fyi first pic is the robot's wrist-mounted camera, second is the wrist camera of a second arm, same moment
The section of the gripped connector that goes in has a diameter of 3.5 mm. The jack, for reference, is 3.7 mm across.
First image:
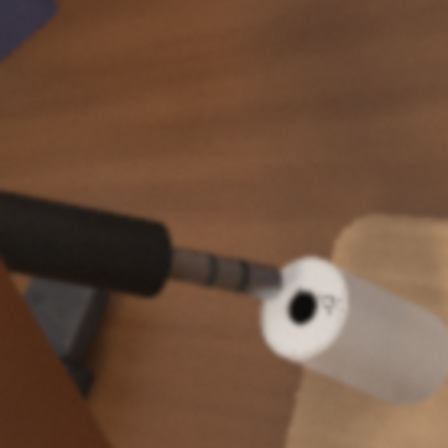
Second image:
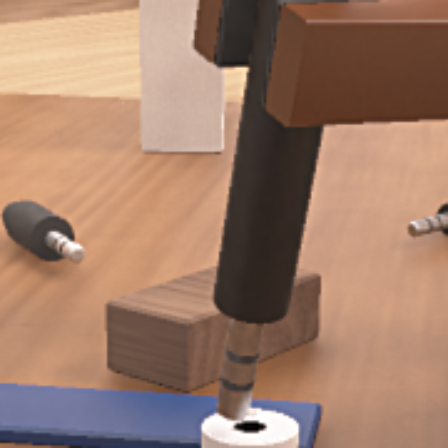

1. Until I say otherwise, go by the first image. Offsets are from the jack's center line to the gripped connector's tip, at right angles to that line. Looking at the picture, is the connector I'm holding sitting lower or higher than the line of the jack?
higher
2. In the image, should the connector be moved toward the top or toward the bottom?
Bottom
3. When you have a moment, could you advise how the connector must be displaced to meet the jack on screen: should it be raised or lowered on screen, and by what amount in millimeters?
Lowered, 1.1 mm
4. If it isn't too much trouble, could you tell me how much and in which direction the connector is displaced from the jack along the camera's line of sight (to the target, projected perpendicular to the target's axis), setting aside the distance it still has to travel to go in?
2.3 mm away from the camera
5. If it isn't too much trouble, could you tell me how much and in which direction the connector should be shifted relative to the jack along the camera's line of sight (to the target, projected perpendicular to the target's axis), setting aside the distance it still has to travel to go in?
2.3 mm toward the camera
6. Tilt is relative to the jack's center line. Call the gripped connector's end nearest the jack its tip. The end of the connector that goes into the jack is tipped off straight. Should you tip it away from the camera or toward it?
away
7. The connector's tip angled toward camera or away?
toward
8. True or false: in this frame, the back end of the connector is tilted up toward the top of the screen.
False
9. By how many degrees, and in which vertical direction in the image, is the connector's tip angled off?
13° up
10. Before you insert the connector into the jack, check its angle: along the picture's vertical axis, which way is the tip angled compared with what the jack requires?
Up
